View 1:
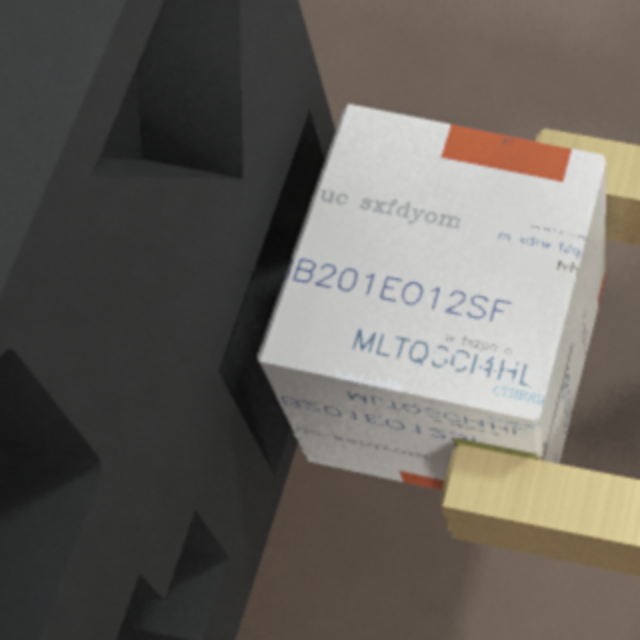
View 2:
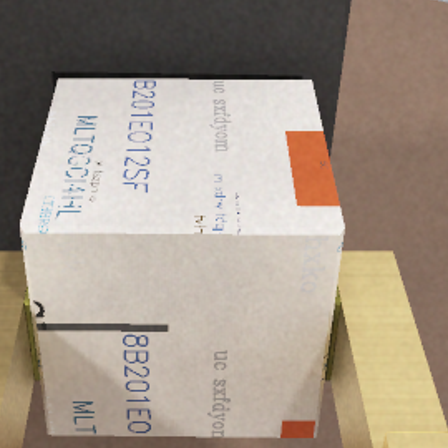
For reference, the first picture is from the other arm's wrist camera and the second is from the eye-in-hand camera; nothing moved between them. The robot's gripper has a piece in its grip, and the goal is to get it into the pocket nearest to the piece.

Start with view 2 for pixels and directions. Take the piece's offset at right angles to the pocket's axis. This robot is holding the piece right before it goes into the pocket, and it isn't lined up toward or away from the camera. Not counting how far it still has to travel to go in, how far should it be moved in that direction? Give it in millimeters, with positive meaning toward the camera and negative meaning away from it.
-3.8 mm
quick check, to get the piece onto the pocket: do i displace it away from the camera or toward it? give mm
away from the camera, 3.8 mm
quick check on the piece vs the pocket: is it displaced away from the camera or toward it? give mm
toward the camera, 3.8 mm
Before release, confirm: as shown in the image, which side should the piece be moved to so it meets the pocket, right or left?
Left
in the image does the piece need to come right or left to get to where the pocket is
left
